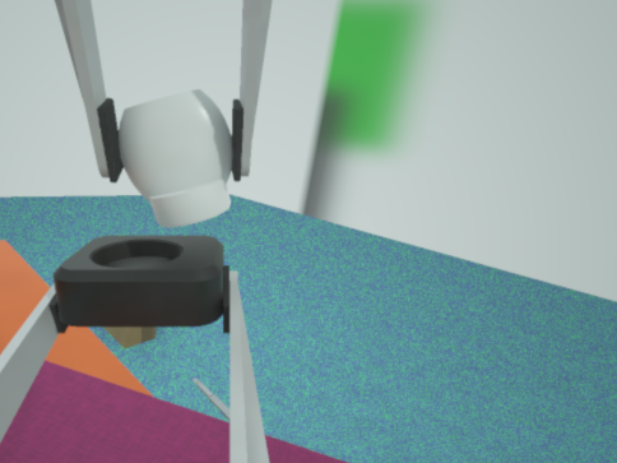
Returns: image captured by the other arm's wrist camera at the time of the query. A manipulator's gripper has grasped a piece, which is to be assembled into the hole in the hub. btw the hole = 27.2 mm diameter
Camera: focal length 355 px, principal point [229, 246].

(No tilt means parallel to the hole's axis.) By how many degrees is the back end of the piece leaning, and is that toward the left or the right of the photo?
14°, toward the left.

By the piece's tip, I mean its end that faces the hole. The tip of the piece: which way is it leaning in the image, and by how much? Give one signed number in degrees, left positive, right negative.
-14°

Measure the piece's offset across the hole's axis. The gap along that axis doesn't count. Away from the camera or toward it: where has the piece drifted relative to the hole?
Away from it

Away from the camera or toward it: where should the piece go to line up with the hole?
Toward it

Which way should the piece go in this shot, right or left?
It should go left.

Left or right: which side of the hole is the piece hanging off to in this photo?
right

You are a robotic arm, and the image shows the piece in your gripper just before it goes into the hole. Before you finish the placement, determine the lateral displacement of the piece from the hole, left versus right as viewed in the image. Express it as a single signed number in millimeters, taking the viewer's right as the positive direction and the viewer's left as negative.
+18.4 mm
